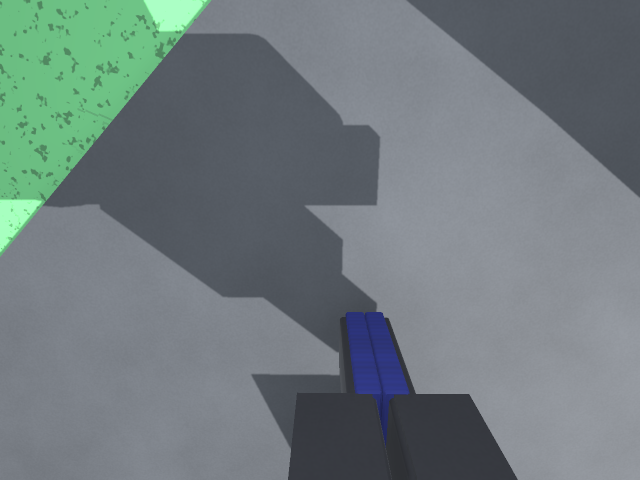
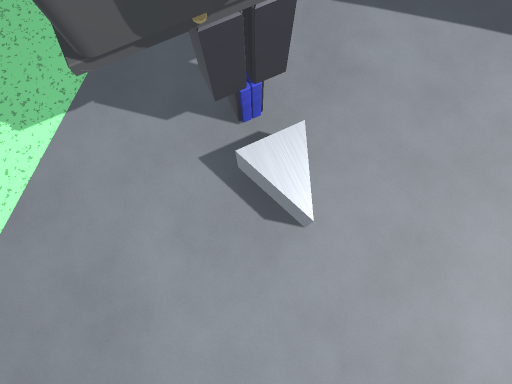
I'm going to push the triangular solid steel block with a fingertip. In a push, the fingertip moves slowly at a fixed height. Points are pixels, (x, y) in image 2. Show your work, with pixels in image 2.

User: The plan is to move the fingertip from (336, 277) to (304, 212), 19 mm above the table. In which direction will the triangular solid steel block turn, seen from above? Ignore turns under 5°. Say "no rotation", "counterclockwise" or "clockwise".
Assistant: Center of mass: (282, 170)
The line of the push goes through the center of mass.
That leaves almost no lever to turn it.
Answer: no rotation
